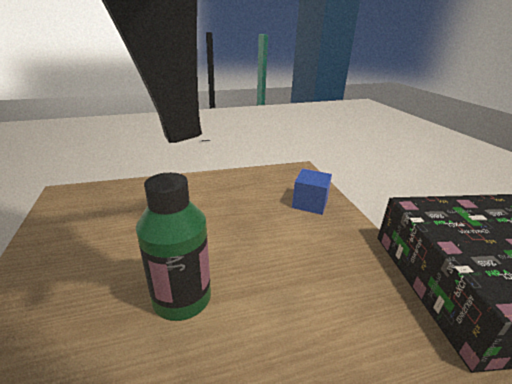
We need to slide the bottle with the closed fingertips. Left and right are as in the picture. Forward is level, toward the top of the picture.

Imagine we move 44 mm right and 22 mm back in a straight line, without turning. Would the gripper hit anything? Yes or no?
No
